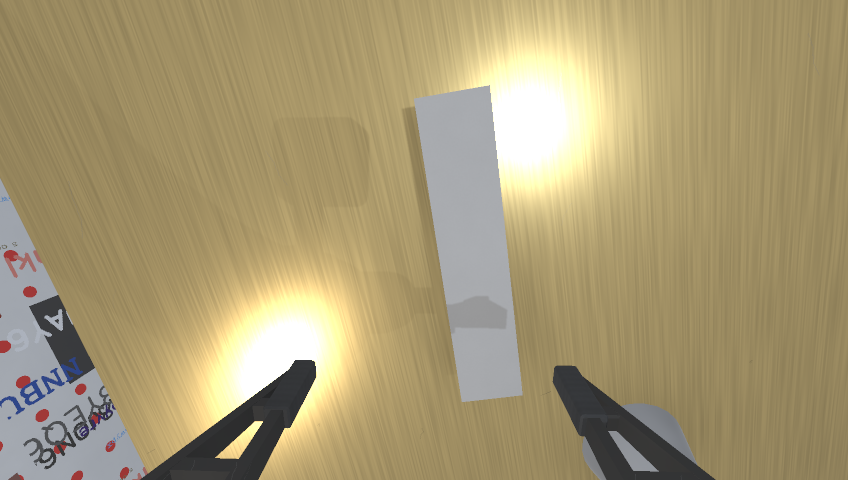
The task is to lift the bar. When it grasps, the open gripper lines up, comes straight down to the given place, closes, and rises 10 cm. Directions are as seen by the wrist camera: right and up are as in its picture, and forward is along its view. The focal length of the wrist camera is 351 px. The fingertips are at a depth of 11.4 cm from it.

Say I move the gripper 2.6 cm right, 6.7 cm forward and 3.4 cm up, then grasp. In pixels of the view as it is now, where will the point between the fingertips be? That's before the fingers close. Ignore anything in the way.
(480, 257)

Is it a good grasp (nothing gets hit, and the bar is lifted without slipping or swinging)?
Yes

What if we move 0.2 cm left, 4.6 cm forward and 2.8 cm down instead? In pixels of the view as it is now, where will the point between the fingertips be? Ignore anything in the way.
(425, 394)
